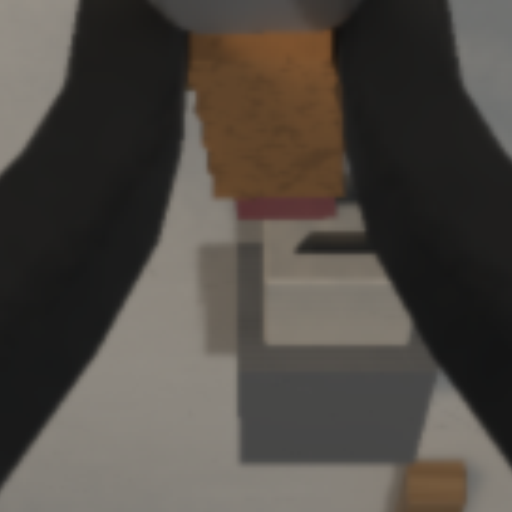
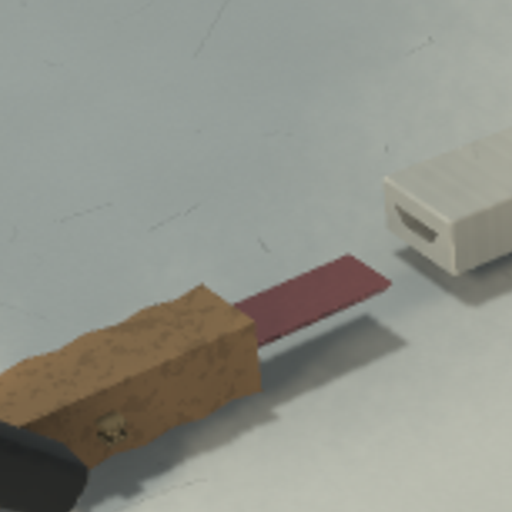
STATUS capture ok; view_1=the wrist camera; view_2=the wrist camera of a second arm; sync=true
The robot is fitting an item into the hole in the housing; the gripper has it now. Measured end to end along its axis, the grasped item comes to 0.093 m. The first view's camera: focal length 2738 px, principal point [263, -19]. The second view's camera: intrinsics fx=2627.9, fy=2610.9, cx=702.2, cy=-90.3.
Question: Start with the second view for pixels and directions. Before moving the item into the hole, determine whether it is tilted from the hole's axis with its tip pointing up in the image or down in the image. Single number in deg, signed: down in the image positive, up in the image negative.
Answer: -1
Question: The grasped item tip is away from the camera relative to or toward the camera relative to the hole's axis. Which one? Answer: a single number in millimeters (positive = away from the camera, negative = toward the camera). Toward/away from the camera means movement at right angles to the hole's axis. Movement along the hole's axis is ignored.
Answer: -3.7
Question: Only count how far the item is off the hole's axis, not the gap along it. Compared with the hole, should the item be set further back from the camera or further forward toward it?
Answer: Further back
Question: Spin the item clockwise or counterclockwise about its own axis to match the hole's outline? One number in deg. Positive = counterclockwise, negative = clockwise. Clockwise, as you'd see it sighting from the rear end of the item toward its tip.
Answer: 0
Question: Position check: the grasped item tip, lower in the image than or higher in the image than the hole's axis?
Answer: Lower
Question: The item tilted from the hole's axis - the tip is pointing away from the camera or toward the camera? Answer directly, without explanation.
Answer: Away
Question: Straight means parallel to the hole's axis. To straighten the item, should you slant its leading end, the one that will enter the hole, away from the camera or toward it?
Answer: toward
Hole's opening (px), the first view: [343, 242]
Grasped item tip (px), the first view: [287, 209]
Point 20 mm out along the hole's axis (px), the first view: [350, 171]
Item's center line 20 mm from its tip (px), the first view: [277, 132]
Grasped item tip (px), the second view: [371, 274]
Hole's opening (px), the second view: [416, 226]
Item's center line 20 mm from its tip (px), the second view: [207, 347]
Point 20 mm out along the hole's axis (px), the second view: [254, 292]
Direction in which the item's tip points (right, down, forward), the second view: [0.74, -0.28, 0.61]
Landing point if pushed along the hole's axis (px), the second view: [441, 245]
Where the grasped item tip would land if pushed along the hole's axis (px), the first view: [286, 239]
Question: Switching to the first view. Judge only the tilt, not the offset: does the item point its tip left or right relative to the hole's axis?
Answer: Right
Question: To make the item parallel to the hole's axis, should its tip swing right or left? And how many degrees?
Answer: 3° left
